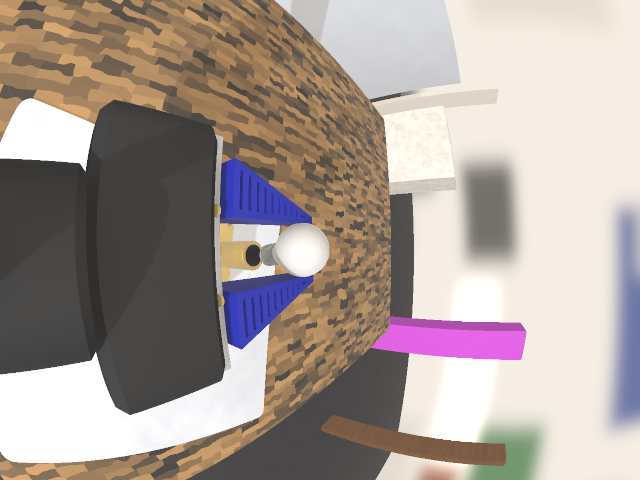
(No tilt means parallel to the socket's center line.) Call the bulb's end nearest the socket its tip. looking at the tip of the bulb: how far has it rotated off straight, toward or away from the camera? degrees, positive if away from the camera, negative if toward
+8°
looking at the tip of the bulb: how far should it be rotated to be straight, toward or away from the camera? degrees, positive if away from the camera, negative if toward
-8°
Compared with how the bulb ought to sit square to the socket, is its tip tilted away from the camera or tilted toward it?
Away from the camera
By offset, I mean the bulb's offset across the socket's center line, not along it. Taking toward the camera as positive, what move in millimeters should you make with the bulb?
4 mm
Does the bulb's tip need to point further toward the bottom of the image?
No
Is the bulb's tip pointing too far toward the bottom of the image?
Yes
